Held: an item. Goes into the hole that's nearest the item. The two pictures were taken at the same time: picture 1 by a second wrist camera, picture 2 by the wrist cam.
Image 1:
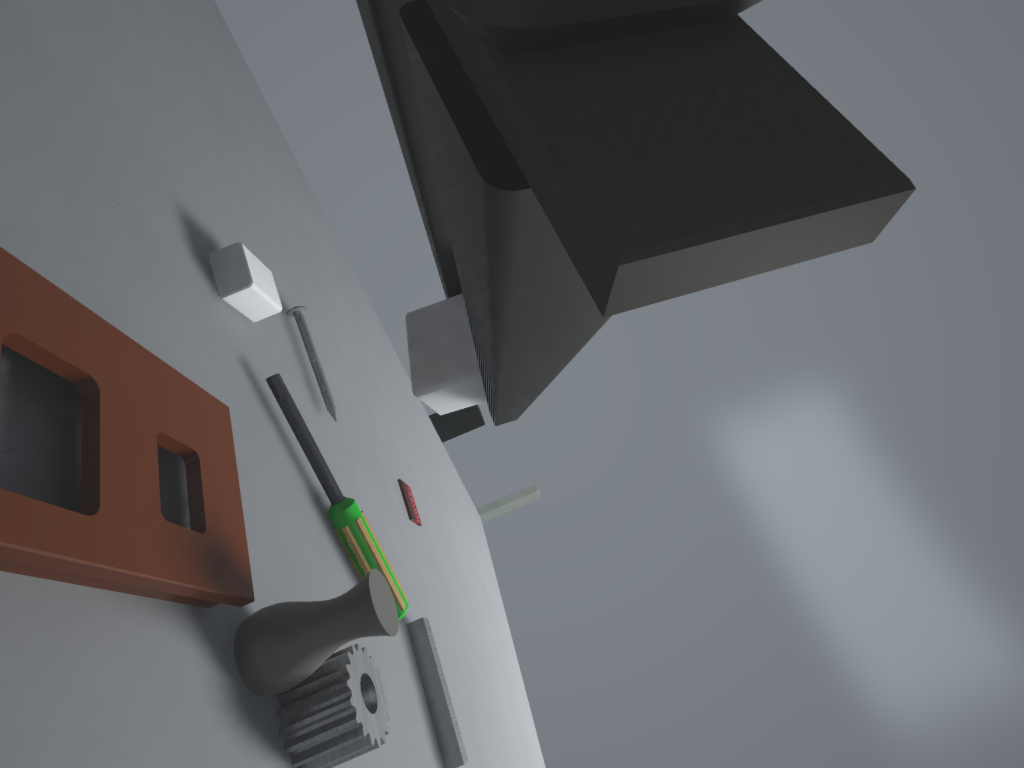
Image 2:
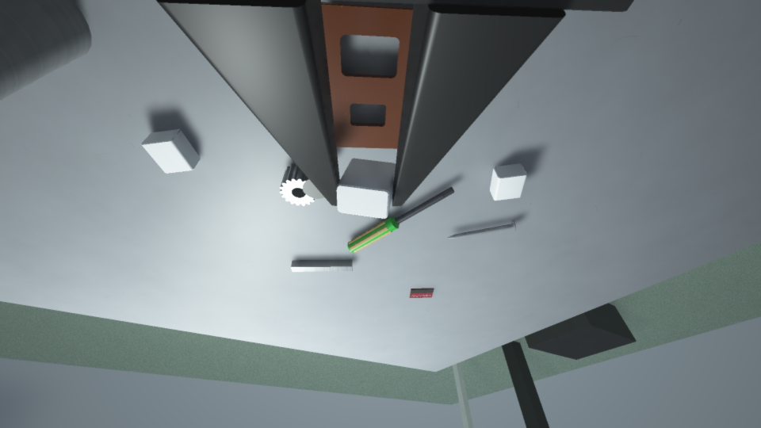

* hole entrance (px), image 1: (181, 482)
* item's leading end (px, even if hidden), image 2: (373, 173)
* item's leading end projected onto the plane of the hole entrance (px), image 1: (170, 469)
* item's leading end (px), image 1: (422, 364)
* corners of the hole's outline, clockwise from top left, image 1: (156, 429), (199, 452), (207, 535), (161, 519)
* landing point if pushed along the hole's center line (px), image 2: (371, 110)
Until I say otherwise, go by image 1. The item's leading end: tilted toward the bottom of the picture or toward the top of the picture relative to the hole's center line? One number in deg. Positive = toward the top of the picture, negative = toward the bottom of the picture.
4.4
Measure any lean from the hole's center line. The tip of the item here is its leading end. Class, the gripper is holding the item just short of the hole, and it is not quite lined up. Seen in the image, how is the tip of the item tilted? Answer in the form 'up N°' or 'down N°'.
up 4.4°
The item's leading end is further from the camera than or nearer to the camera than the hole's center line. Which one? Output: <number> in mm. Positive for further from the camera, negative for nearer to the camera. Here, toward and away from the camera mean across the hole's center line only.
-2
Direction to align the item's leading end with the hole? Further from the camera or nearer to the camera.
further
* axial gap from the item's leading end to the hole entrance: 68 mm
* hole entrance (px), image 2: (368, 115)
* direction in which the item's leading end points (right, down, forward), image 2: [0.16, -0.58, 0.80]
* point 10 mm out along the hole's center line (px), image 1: (218, 467)
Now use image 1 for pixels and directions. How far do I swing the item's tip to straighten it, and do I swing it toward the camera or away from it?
14.8°, toward the camera
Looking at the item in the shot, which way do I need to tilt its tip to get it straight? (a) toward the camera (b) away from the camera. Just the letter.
a
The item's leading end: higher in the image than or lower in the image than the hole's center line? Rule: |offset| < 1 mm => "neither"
higher
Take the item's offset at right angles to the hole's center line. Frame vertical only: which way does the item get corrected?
Toward the bottom
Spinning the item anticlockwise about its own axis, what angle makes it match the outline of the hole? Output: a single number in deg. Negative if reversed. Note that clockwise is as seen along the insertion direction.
-1.1
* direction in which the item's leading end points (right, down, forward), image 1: [-0.93, 0.29, 0.22]
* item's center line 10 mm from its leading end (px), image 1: (458, 353)
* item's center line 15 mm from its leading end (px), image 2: (367, 188)
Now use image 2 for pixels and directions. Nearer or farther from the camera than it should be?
nearer
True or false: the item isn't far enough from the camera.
True
